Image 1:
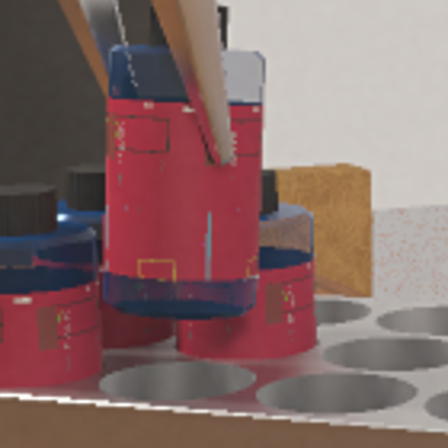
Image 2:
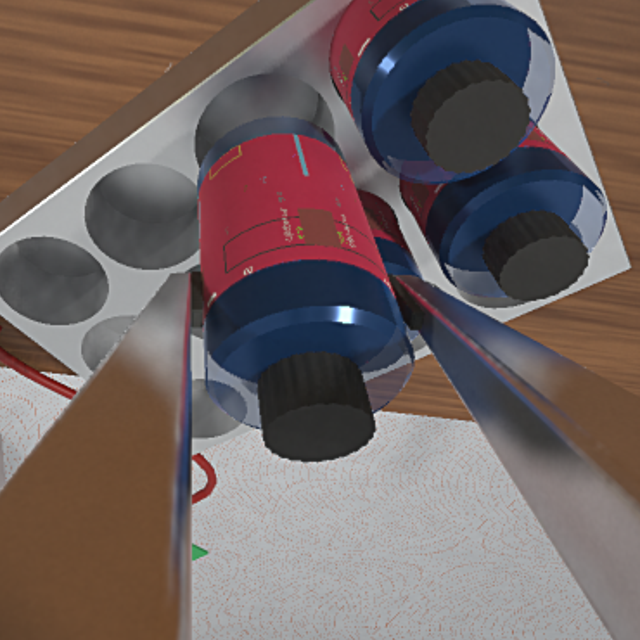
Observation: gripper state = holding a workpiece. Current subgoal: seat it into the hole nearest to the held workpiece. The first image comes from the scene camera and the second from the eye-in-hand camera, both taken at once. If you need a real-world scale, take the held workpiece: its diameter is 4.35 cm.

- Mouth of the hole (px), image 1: (177, 380)
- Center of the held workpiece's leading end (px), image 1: (179, 308)
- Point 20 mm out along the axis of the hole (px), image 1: (175, 312)
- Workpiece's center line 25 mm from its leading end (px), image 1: (182, 221)
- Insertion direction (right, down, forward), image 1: [0.01, 0.98, 0.19]
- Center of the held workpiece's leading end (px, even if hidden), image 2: (270, 179)
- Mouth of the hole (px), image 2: (264, 143)
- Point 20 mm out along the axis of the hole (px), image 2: (270, 174)
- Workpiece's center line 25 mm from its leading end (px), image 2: (280, 233)
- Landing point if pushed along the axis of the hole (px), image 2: (263, 147)
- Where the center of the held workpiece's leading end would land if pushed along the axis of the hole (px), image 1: (182, 379)
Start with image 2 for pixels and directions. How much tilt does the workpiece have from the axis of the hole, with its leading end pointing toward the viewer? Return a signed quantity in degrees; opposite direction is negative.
5.1
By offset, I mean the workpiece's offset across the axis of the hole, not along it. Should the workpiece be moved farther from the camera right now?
No
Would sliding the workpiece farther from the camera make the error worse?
Yes
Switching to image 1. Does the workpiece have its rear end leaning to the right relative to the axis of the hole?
Yes
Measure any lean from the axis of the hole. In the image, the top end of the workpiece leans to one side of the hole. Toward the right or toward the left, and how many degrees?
Toward the right, 4.0°
